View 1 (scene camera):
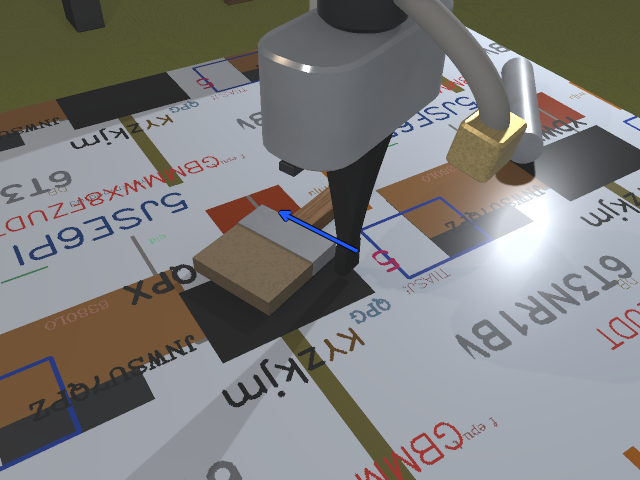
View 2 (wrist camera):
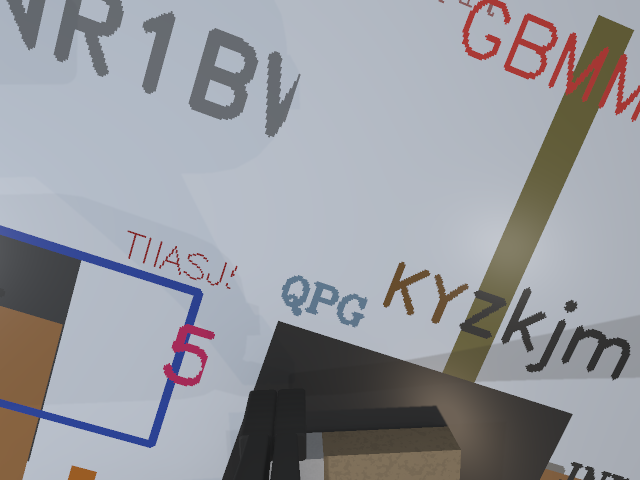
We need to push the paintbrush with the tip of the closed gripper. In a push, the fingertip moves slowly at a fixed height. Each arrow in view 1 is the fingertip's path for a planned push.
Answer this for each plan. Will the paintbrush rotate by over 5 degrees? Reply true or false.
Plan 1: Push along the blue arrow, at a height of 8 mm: true
